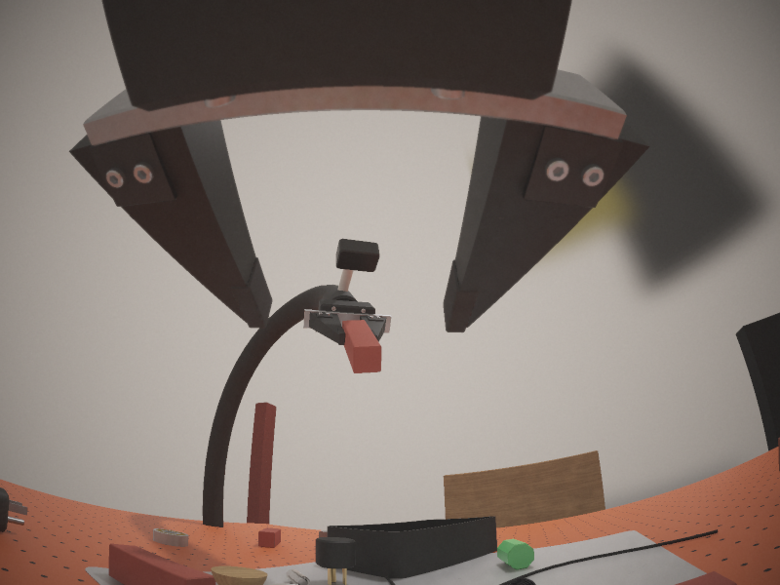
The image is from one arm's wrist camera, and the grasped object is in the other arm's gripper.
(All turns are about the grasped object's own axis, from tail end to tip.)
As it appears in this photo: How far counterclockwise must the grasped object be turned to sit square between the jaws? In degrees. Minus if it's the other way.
-6
